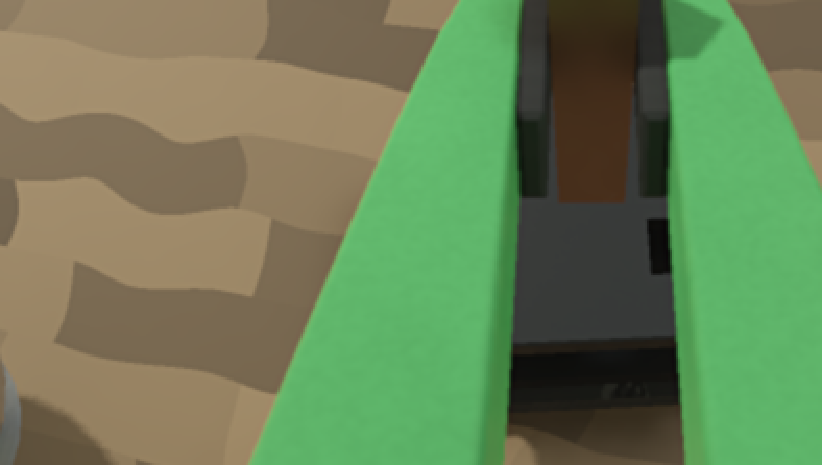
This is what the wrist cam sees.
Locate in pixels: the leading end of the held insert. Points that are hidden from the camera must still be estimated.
(591, 173)
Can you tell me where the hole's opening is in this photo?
(678, 245)
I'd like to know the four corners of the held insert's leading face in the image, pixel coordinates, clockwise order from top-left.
(562, 146), (620, 146), (621, 200), (562, 200)
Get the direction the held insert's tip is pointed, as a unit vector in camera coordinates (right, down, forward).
[0.01, 0.47, 0.88]
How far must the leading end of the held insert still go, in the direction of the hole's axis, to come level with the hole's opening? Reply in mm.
38.4 mm
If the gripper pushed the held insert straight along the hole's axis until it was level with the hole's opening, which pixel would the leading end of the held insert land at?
(592, 286)
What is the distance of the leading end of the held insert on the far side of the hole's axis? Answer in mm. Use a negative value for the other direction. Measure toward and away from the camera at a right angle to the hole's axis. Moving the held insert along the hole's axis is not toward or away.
-7.0
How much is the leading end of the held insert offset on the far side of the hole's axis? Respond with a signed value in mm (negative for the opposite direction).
-7.0
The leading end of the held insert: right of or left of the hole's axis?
left
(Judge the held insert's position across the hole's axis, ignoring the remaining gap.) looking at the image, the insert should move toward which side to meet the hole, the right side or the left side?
the right side
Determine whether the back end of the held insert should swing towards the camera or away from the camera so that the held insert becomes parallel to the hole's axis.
away
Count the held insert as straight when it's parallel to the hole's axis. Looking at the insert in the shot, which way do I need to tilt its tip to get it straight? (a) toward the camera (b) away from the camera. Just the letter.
a
